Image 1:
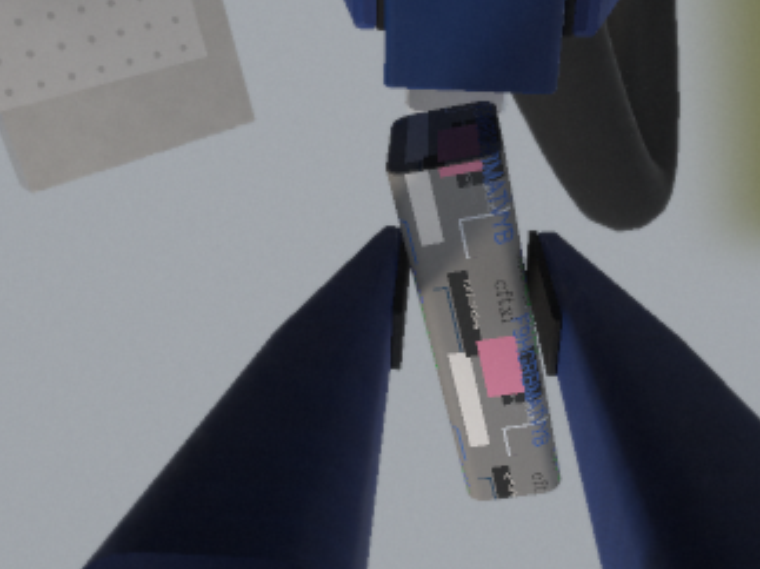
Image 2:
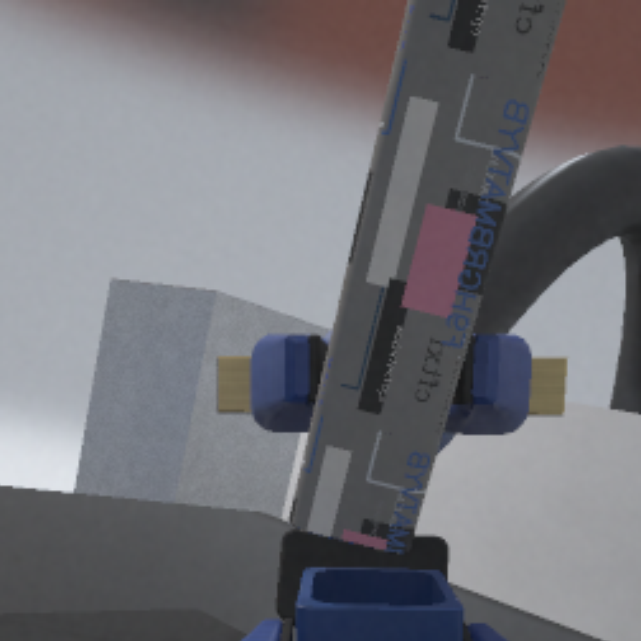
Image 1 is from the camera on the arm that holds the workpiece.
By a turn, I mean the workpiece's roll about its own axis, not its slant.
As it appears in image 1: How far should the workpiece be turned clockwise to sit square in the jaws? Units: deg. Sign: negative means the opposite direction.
1
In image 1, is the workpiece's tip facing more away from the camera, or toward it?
Toward
